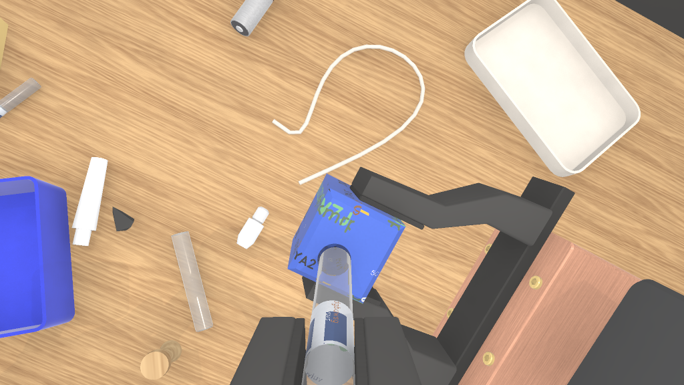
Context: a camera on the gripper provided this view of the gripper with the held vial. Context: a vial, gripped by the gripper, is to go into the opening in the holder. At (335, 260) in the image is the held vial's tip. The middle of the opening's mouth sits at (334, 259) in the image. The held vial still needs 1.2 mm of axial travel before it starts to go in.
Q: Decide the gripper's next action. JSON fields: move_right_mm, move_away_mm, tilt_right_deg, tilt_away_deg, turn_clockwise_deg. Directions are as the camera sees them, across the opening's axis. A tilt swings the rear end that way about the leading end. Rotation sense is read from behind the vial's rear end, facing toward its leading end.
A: {"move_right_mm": -0.2, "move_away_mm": 0.1, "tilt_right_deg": 4, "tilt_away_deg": -4, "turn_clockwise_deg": 0}
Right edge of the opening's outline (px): (351, 257)
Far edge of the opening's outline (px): (336, 275)
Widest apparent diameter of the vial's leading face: 28 px
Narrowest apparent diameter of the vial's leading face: 26 px
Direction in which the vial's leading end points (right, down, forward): [0.01, -0.26, 0.97]
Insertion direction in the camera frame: [-0.06, -0.19, 0.98]
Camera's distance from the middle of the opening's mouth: 13.8 cm
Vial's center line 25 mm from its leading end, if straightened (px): (339, 293)
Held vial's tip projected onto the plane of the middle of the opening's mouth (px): (335, 259)
